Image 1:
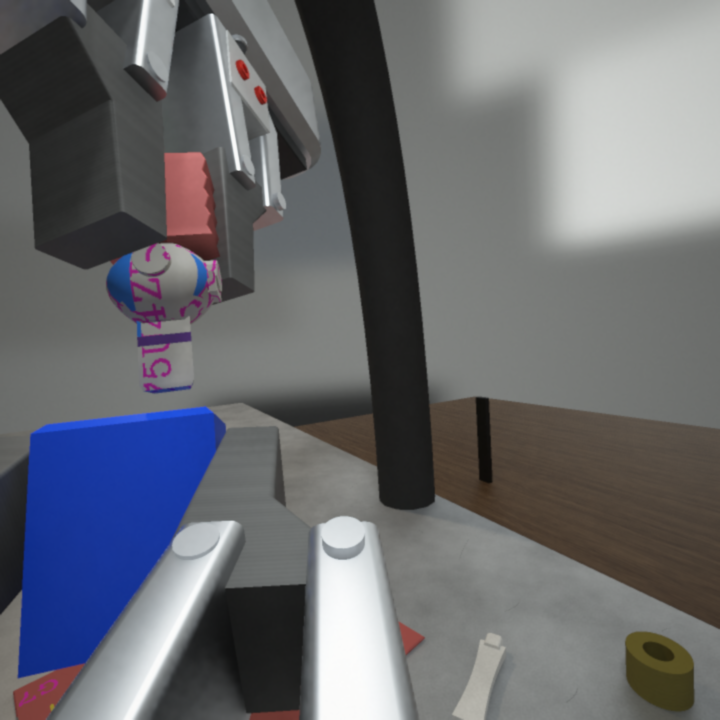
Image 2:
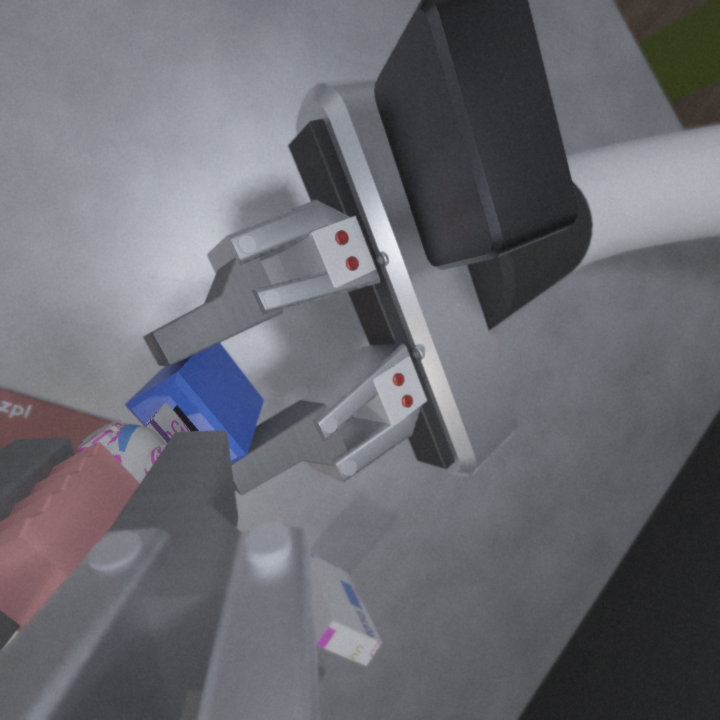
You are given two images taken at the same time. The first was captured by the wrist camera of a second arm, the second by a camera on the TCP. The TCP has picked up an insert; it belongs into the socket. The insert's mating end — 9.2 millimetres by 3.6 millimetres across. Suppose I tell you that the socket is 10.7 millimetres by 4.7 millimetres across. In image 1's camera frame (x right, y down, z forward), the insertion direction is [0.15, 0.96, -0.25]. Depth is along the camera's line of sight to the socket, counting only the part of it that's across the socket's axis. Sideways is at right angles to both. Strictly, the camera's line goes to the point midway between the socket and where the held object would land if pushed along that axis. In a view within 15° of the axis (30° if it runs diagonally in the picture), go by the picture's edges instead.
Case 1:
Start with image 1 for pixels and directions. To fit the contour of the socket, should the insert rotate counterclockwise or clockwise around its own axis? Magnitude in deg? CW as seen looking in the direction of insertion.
counterclockwise, 2 degrees
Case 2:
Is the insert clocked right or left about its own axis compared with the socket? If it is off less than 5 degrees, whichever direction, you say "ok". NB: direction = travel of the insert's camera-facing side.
ok
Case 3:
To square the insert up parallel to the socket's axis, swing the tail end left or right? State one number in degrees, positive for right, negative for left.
1
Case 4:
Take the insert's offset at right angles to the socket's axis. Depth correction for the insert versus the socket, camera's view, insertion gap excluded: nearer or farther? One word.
farther
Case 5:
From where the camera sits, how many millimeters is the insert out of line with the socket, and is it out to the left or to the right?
3.1 mm, to the right
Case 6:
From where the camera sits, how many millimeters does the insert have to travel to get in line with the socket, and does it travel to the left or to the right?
3.1 mm, to the left
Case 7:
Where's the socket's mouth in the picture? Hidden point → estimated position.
[151, 418]
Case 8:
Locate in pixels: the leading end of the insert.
[170, 389]
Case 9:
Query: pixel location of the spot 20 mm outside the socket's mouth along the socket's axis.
[149, 315]
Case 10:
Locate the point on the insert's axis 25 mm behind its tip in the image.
[163, 265]
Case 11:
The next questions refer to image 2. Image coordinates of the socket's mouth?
[183, 426]
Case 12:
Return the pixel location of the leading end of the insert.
[173, 420]
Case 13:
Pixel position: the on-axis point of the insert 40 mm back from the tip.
[78, 561]
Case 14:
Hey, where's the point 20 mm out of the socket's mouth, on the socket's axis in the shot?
[150, 476]
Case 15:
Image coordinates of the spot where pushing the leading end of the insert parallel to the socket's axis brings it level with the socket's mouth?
[179, 411]
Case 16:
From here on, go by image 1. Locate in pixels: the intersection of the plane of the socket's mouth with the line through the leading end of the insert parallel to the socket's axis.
[171, 414]
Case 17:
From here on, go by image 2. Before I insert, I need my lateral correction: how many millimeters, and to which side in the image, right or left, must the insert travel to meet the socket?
2.7 mm, right
